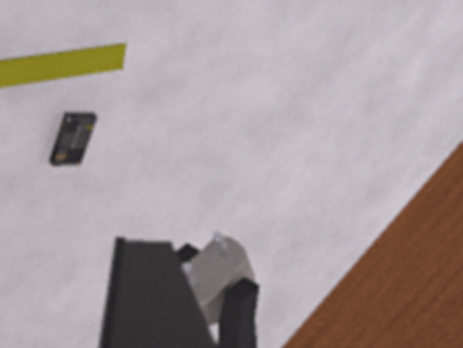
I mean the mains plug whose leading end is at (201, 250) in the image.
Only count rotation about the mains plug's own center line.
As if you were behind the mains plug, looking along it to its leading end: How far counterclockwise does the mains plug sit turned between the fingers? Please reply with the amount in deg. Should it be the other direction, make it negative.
10
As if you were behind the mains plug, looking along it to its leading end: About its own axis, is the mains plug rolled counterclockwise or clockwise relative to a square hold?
counterclockwise
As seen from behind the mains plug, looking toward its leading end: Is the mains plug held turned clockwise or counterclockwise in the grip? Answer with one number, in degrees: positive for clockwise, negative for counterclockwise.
-10
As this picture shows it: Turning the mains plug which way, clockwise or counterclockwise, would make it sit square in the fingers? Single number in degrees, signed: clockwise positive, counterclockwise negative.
-10
